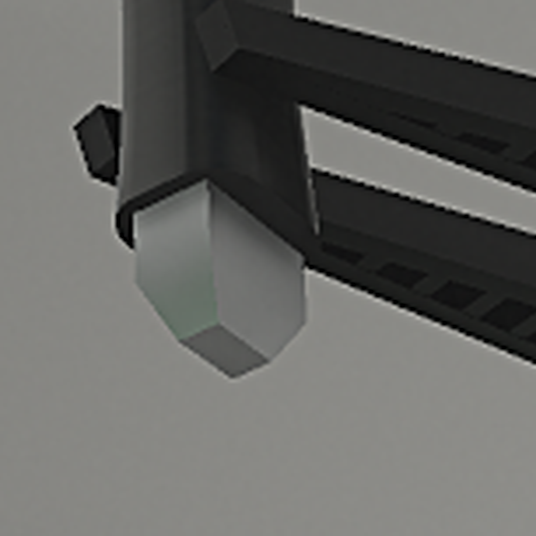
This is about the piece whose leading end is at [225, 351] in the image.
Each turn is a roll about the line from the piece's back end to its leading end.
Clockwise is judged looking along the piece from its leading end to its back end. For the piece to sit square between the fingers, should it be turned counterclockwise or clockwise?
counterclockwise
